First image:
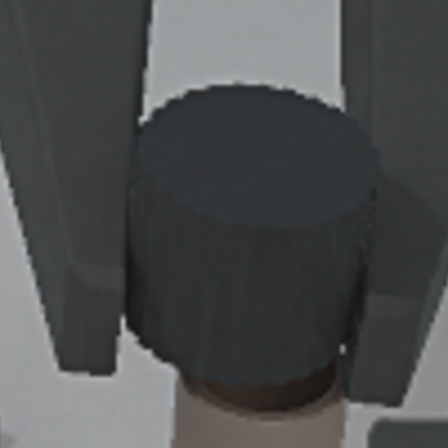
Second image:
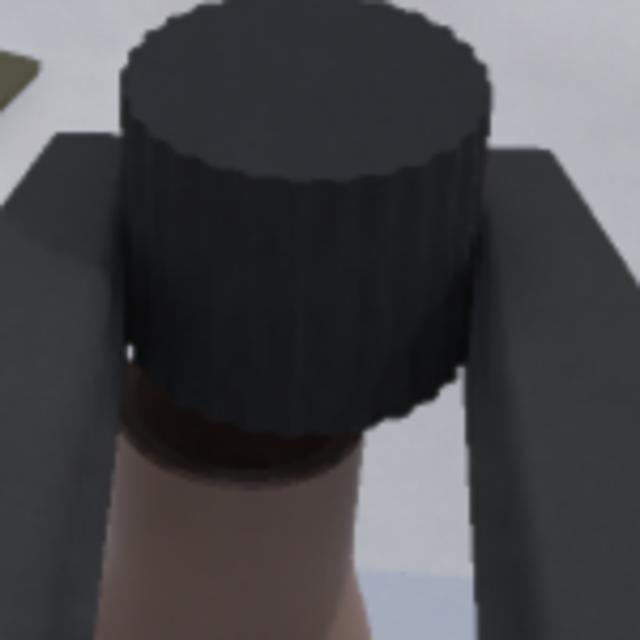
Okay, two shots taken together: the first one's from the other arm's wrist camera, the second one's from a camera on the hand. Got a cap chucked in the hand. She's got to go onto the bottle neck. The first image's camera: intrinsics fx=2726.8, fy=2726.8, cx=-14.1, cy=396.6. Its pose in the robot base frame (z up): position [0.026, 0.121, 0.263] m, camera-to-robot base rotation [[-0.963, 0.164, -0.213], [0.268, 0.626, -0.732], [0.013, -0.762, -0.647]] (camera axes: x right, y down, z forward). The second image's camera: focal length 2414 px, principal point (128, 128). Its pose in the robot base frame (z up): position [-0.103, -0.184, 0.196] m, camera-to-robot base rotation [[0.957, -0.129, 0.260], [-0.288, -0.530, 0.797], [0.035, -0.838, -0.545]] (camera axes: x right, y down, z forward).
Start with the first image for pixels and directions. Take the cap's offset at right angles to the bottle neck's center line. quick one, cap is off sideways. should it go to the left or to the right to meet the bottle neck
to the right
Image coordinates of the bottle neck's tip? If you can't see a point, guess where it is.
(264, 365)
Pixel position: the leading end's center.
(235, 309)
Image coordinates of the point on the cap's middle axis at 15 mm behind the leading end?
(254, 184)
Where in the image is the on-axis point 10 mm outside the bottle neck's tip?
(273, 284)
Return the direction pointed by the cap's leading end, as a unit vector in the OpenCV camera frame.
[-0.06, 0.75, 0.66]
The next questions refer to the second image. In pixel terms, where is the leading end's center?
(296, 325)
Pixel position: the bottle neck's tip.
(239, 399)
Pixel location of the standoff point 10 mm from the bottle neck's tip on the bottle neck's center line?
(248, 277)
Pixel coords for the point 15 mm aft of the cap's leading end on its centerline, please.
(303, 128)
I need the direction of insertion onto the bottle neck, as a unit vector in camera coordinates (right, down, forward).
[-0.03, 0.84, 0.54]
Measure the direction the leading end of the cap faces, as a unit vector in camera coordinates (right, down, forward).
[0.01, 0.85, 0.53]
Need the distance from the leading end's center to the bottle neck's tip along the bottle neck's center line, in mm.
7 mm
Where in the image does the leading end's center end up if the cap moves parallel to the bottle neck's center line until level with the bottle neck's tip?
(289, 404)
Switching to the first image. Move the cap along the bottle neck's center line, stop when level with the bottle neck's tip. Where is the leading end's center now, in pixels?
(230, 362)
